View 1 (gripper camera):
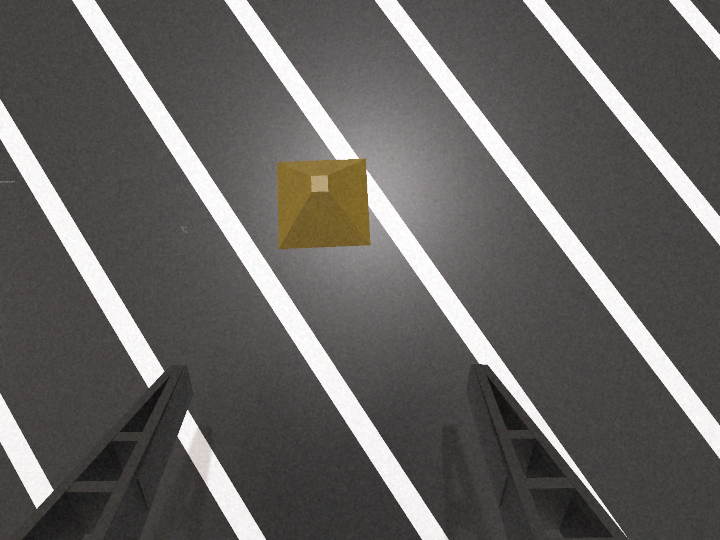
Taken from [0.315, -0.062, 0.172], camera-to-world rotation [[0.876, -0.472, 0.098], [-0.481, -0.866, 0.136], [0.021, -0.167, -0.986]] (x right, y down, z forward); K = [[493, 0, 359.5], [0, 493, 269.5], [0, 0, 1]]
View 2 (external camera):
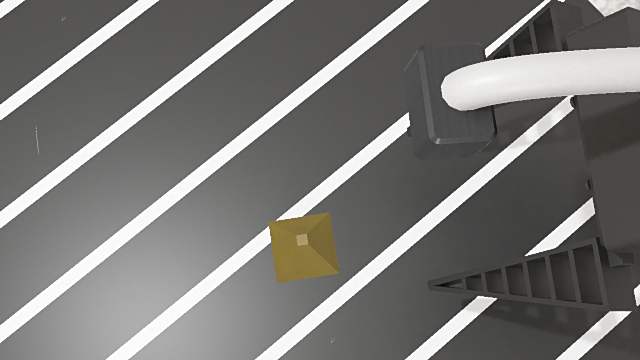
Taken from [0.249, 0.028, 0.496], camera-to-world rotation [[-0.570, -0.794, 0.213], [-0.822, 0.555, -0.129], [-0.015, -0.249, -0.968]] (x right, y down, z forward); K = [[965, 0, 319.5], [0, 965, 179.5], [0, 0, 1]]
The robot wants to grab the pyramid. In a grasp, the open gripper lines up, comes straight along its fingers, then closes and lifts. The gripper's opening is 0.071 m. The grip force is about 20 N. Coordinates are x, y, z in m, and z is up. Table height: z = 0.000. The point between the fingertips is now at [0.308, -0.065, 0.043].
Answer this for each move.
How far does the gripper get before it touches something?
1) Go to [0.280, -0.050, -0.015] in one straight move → About 0.046 m
